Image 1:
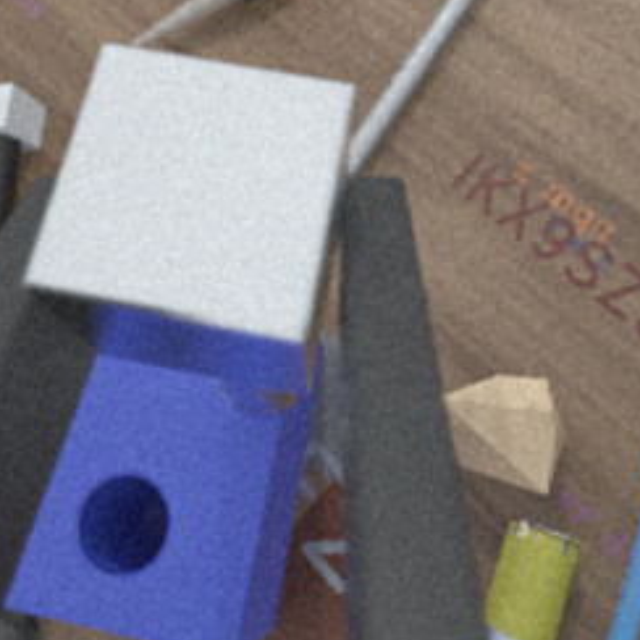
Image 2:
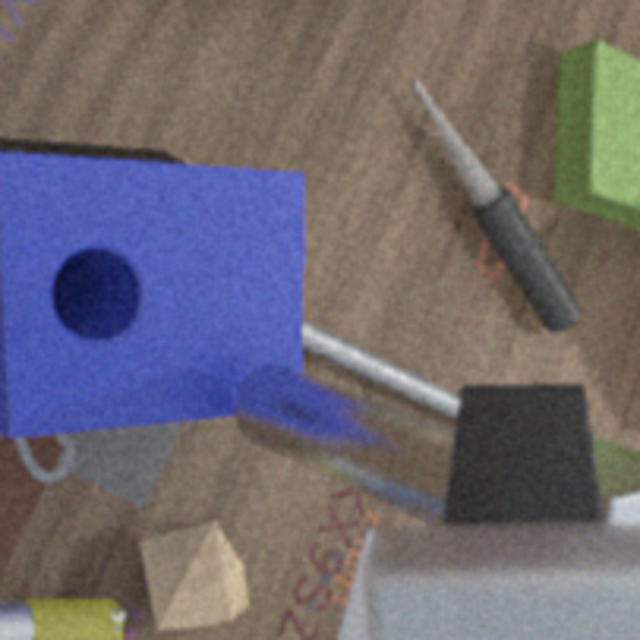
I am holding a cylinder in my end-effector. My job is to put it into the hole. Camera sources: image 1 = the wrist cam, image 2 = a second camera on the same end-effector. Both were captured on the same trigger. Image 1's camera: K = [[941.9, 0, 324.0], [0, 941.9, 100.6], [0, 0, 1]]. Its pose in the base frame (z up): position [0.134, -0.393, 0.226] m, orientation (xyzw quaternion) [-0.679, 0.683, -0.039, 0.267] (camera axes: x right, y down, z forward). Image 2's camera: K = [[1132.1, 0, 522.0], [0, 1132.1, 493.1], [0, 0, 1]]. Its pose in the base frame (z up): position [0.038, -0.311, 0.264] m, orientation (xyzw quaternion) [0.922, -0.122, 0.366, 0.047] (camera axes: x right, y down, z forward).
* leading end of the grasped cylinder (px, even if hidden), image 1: (262, 370)
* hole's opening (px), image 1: (122, 524)
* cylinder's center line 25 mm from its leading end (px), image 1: (253, 344)
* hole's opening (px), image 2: (99, 295)
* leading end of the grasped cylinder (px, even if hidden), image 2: (265, 402)
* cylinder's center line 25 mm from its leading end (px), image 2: (341, 434)
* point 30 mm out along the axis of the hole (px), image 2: (175, 315)
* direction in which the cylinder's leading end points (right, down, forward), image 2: [-0.72, -0.29, 0.63]
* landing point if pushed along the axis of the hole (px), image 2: (245, 396)
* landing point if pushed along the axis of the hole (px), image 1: (268, 376)
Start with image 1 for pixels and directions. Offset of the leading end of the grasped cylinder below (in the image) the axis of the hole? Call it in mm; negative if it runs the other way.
-26.5
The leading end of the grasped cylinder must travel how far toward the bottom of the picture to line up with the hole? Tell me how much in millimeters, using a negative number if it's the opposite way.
26.5
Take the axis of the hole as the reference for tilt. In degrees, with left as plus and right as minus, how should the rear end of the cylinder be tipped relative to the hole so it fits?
+5°
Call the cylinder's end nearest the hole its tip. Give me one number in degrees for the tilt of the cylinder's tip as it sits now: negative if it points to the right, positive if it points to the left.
+5°
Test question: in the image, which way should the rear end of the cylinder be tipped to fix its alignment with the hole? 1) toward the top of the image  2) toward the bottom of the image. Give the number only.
2
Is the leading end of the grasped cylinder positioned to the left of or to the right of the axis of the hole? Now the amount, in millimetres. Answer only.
26.8 mm right
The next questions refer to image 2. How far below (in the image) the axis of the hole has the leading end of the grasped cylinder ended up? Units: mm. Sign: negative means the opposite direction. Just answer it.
10.8
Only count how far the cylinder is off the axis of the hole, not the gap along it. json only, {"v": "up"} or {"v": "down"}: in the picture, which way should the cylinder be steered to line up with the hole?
{"v": "up"}
